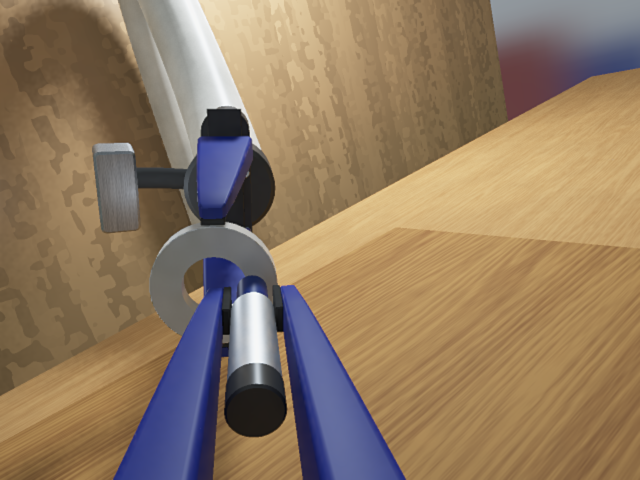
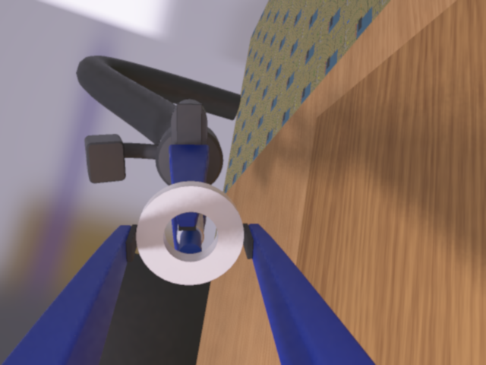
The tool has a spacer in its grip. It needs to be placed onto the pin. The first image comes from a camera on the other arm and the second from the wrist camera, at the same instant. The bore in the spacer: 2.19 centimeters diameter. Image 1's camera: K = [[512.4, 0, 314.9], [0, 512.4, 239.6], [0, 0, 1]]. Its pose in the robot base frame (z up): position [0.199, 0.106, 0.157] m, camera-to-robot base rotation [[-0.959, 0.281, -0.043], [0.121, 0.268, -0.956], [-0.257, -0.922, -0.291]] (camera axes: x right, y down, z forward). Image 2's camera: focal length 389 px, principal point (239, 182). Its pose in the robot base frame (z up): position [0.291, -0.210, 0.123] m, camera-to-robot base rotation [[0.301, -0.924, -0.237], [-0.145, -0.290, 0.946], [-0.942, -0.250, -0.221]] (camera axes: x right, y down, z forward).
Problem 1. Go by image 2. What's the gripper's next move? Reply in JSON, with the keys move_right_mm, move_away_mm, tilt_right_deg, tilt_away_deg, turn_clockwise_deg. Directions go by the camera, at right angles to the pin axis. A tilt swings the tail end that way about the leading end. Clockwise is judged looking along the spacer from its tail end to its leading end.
{"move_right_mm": -0.1, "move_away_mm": 12.5, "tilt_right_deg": 0, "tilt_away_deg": 0, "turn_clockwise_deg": 0}
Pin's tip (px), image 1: (252, 289)
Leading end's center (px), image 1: (214, 287)
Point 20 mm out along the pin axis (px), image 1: (251, 268)
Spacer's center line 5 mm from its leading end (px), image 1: (215, 282)
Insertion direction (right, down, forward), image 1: [0.13, 0.30, -0.95]
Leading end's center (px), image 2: (190, 230)
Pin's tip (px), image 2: (190, 254)
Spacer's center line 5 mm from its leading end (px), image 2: (190, 235)
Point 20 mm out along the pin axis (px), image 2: (190, 277)
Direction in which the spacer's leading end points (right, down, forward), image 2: [-0.12, -0.28, 0.95]
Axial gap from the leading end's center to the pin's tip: 3 mm
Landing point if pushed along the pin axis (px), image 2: (190, 227)
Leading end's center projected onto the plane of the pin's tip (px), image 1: (214, 291)
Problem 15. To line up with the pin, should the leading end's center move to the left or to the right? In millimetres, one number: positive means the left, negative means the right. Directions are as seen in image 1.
-12
